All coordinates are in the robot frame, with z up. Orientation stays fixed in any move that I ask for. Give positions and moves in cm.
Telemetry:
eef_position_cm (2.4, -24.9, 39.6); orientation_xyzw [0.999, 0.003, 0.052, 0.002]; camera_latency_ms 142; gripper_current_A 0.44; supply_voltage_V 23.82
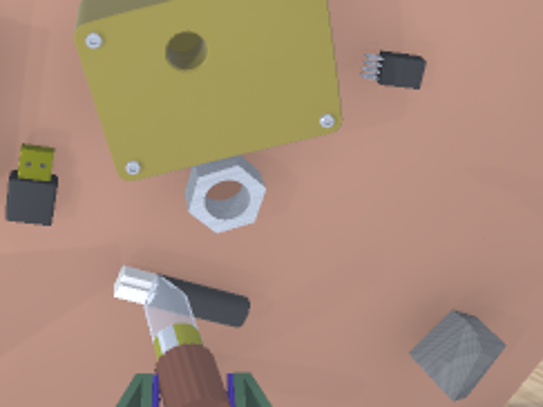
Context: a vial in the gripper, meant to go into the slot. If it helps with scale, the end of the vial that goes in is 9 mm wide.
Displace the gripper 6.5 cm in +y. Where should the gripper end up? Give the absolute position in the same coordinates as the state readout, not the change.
(2.4, -18.4, 39.6)

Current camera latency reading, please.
142 ms
